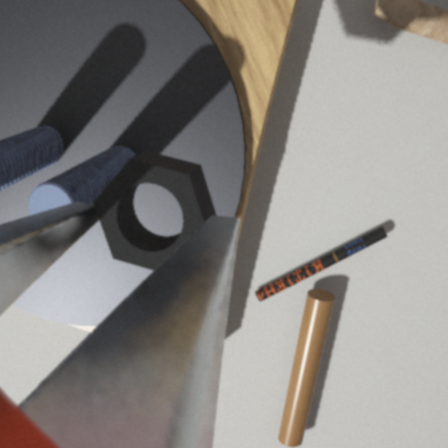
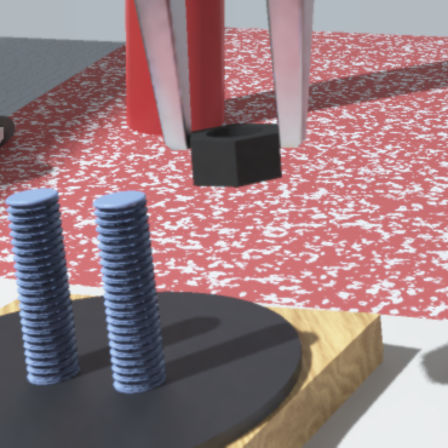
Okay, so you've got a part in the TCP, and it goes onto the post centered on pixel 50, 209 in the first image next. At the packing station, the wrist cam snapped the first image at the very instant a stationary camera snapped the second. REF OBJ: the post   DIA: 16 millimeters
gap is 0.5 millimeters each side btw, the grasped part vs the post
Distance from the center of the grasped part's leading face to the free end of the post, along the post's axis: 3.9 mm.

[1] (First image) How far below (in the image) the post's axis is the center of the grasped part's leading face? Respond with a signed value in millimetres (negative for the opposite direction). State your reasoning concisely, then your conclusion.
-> Leading end at (164, 204), post at (50, 209)
Gap along the axis ≈ 3.9 mm
Pushed straight on, it lands at (168, 200)
Its miss has a component of 9.5 px up in the image
Scale that way ≈ 3.56 px/mm
Offset = 9.5 / 3.56 = 2.7 mm
So: -2.7

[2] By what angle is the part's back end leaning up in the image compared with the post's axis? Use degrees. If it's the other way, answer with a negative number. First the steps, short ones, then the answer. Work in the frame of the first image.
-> Leading end at (164, 204)
10 mm back along its center line: (153, 214)
If it were straight, that would be at (152, 215)
The difference has a component of 1.4 px up in the image
At about 3.95 px/mm, that's 1.4 / 3.95 = 0.4 mm
Its back end leans asin(0.4 / 10) = 2° that way, so its leading end points down in the image
So: 2

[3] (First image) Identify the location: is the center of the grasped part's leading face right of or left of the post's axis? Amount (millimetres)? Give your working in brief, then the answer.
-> Leading end at (164, 204), post at (50, 209)
Gap along the axis ≈ 3.9 mm
Pushed straight on, it lands at (168, 200)
Its miss has a component of 118.7 px right
Scale that way ≈ 3.31 px/mm
Offset = 118.7 / 3.31 = 35.9 mm
So: 35.9 mm right
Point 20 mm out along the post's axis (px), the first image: (17, 231)
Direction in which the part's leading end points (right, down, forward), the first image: [-0.02, -0.23, 0.97]
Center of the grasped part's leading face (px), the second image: (238, 176)
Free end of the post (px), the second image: (119, 197)
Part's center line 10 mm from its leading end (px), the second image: (235, 143)
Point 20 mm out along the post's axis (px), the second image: (112, 132)
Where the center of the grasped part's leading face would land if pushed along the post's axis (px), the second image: (239, 189)

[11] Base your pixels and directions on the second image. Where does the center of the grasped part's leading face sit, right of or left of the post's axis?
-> Right

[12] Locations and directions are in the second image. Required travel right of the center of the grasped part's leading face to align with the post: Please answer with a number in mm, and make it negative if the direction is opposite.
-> -34.8
